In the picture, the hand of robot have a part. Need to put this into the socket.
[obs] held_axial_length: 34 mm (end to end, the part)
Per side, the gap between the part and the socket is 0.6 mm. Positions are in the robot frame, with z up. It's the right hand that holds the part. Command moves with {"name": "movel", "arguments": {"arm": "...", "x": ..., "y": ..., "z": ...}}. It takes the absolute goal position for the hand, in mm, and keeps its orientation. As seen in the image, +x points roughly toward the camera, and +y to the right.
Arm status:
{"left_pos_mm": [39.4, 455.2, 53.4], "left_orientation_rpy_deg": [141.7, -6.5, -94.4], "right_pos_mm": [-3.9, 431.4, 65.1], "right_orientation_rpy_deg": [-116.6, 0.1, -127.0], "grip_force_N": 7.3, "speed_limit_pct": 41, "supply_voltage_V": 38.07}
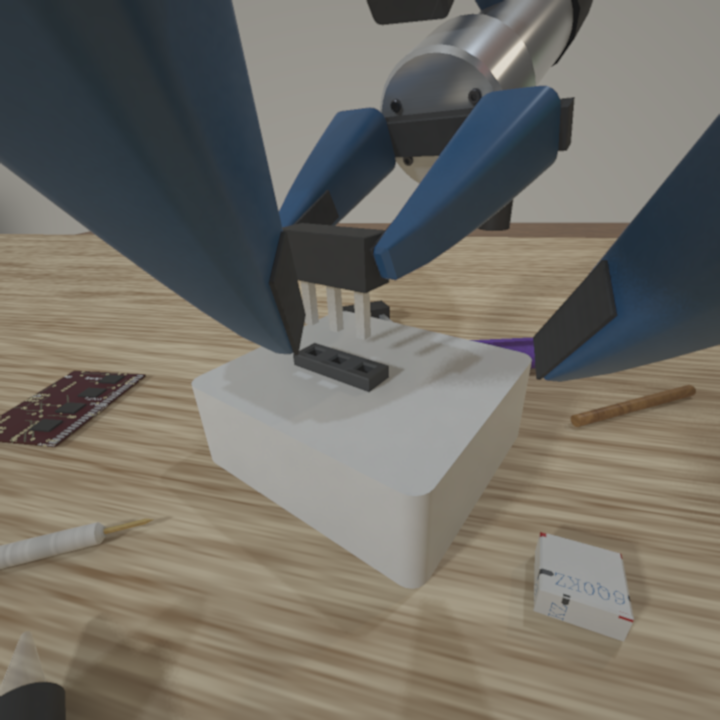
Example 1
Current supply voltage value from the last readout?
38.07 V
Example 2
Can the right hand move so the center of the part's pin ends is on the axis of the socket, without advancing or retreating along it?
{"name": "movel", "arguments": {"arm": "right", "x": -3.9, "y": 431.4, "z": 65.1}}
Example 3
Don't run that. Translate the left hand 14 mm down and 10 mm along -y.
{"name": "movel", "arguments": {"arm": "left", "x": 39.4, "y": 445.2, "z": 39.4}}
